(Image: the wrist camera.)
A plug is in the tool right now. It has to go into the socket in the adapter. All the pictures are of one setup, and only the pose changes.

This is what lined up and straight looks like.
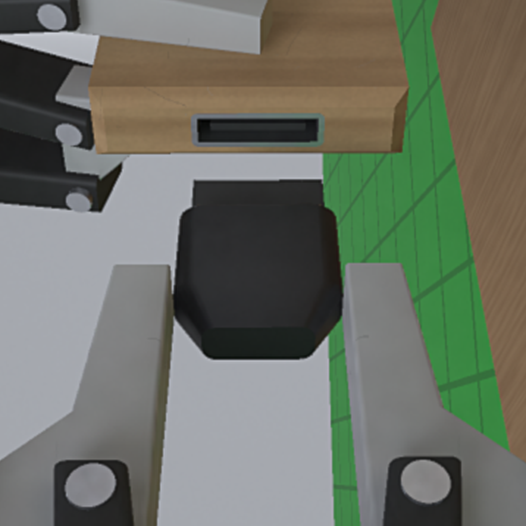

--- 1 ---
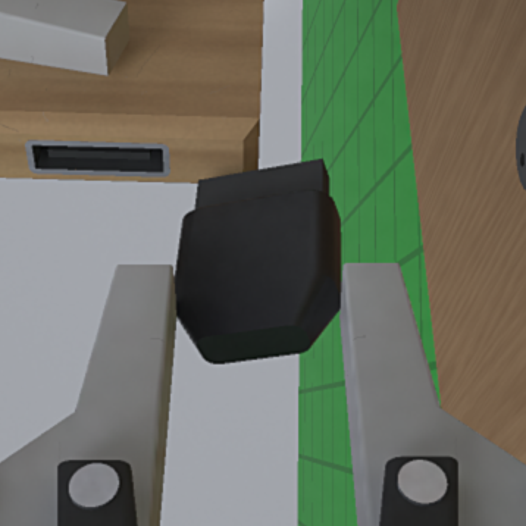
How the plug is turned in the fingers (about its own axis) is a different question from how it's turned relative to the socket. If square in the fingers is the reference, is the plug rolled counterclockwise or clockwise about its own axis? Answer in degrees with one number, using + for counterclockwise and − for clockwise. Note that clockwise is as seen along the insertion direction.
16
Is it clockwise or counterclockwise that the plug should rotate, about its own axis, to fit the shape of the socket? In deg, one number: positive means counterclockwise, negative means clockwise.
-17
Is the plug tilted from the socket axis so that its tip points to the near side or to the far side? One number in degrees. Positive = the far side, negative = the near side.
-3
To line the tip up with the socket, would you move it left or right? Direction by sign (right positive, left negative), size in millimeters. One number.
-23.0
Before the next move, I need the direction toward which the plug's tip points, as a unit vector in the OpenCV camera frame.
[0.03, -0.68, 0.74]

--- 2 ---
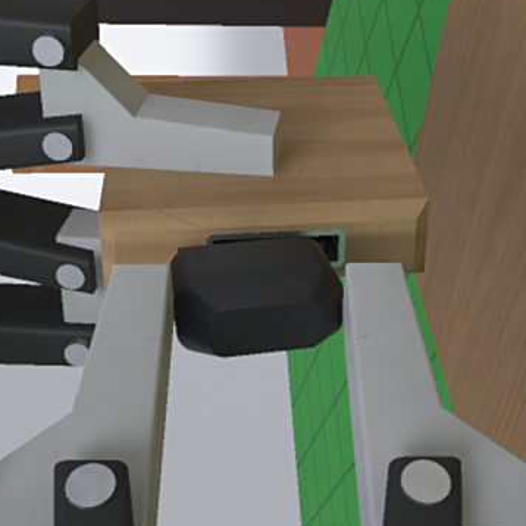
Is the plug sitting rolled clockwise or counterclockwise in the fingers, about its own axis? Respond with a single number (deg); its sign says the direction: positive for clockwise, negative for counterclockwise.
-3
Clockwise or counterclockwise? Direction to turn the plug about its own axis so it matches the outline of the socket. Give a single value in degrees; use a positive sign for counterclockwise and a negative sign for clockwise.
-2
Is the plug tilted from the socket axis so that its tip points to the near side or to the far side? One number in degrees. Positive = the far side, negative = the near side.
13
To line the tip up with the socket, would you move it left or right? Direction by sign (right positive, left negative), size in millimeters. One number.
5.0
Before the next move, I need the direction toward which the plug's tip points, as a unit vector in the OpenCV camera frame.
[-0.15, -0.19, 0.97]
